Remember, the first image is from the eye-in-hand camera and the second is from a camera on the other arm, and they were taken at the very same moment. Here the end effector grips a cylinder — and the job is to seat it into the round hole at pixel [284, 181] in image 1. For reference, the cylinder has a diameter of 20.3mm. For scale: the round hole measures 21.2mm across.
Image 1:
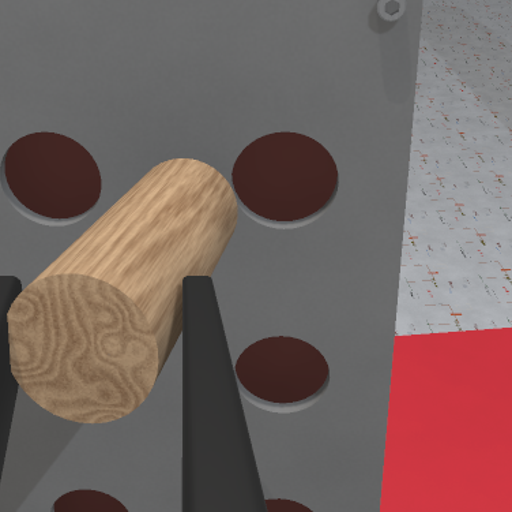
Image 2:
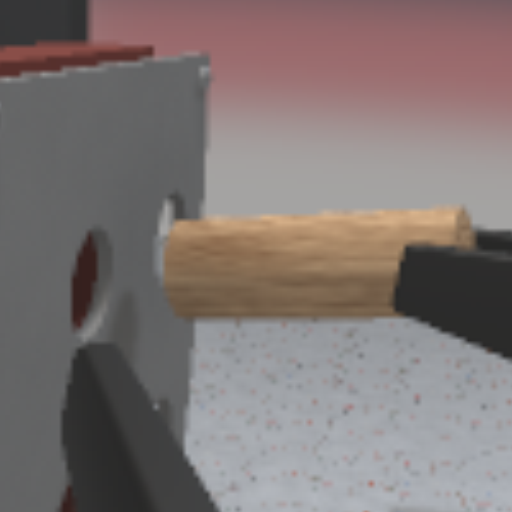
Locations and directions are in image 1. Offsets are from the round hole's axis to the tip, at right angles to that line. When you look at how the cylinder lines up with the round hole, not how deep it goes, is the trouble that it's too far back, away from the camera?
Yes

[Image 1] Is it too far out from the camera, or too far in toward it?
Too far out from the camera, 3.6 mm.

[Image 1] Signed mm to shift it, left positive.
-18.6 mm

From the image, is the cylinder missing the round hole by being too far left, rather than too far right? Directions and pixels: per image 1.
Yes

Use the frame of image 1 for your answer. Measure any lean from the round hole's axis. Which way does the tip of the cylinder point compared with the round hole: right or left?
Right

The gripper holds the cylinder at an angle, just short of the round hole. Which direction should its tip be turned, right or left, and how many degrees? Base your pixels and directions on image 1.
Left, 8 degrees

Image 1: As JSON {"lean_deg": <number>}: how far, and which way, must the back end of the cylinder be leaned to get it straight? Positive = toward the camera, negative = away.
{"lean_deg": -9}

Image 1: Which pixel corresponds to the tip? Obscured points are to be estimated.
[185, 209]

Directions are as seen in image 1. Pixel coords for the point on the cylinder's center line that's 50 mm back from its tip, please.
[102, 319]

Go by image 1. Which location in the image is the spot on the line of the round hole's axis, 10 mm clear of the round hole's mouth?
[285, 204]

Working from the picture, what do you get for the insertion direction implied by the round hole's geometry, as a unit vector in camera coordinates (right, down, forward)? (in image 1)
[0.10, -0.43, 0.90]

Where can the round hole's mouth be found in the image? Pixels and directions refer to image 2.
[171, 239]

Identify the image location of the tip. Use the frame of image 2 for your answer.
[184, 269]

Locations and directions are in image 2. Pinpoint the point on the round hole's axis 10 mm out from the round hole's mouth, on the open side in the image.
[214, 244]

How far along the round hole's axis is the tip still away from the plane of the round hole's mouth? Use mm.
9.2 mm

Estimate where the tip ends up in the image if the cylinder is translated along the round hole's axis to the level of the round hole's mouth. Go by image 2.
[142, 263]

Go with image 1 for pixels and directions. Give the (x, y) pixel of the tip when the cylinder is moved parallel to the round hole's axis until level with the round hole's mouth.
[190, 189]
